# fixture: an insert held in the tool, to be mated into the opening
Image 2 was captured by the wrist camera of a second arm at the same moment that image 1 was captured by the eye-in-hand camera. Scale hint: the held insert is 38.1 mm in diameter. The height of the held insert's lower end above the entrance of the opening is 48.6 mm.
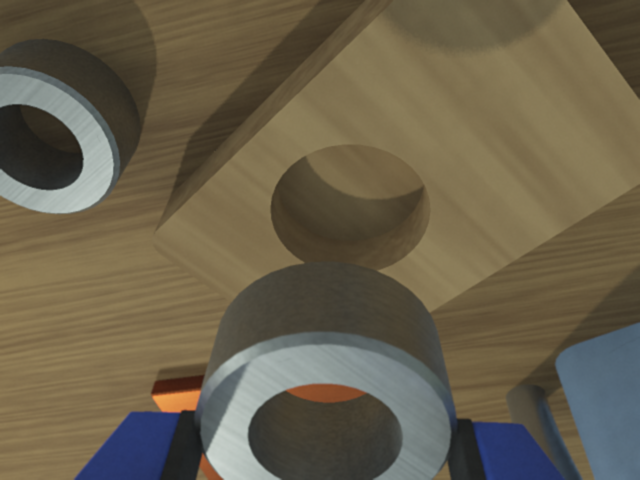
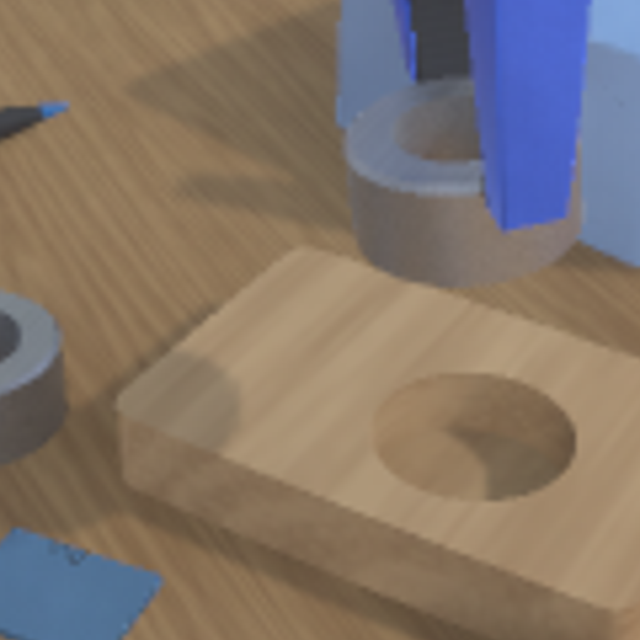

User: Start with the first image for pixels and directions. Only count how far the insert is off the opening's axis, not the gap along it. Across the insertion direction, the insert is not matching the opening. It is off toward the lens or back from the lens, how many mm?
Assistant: Toward the lens, 5 mm.
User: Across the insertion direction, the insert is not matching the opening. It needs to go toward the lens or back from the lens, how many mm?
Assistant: Back from the lens, 5 mm.
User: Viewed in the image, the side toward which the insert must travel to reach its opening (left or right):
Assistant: Right
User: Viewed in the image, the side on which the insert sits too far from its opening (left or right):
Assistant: Left
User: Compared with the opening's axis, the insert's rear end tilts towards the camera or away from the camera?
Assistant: Towards
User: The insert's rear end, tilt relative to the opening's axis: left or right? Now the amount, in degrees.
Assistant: 1° right
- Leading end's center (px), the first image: [327, 355]
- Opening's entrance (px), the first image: [349, 214]
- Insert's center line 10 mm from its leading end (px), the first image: [326, 399]
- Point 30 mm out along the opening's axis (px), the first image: [349, 302]
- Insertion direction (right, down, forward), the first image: [0.04, -0.62, 0.78]
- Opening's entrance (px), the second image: [473, 433]
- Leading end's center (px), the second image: [468, 221]
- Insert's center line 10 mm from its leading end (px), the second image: [464, 170]
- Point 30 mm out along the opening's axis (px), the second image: [484, 299]
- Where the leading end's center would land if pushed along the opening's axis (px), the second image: [451, 450]
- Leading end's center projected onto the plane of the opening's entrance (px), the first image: [334, 196]
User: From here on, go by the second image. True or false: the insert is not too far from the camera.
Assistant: True
